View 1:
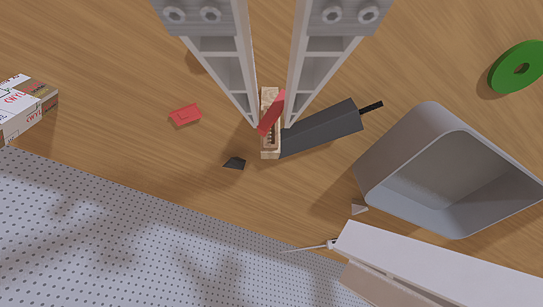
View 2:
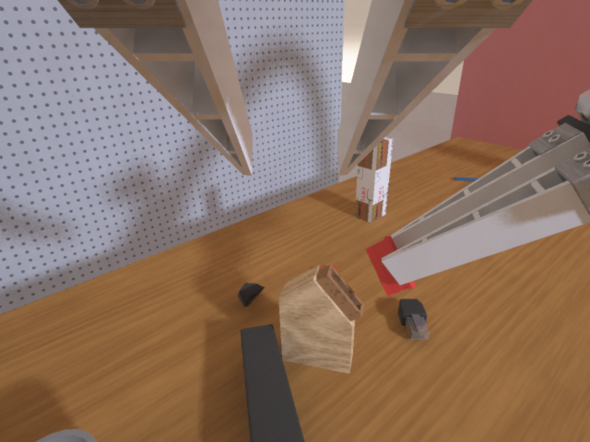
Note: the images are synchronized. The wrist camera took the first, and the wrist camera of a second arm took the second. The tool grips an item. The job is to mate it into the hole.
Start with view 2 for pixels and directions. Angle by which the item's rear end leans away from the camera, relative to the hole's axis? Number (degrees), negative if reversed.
-2
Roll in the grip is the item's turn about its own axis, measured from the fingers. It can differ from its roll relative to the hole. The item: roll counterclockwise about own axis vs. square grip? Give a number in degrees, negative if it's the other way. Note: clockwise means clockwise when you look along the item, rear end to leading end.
-32
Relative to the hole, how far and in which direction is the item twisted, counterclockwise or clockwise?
It's twisted 32° clockwise.
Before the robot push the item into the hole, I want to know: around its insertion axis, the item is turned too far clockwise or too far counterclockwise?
Too far clockwise
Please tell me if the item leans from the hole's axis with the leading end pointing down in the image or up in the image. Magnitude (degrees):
1° up
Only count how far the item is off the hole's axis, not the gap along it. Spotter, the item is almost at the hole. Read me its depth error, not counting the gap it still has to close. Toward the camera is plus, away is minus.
+1.2 mm
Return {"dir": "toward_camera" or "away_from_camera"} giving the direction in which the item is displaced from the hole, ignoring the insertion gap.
{"dir": "toward_camera"}
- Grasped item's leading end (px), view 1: (272, 118)
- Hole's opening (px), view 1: (270, 126)
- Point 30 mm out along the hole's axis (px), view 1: (272, 110)
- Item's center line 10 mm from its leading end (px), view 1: (273, 112)
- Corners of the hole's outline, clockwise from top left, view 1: (266, 108), (274, 108), (274, 144), (266, 144)
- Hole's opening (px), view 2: (346, 290)
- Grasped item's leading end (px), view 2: (378, 271)
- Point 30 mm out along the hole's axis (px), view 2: (392, 268)
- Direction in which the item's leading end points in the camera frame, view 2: [-0.73, 0.46, 0.51]
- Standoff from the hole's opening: 22.3 mm
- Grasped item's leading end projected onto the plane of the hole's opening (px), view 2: (344, 287)
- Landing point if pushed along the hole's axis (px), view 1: (271, 128)
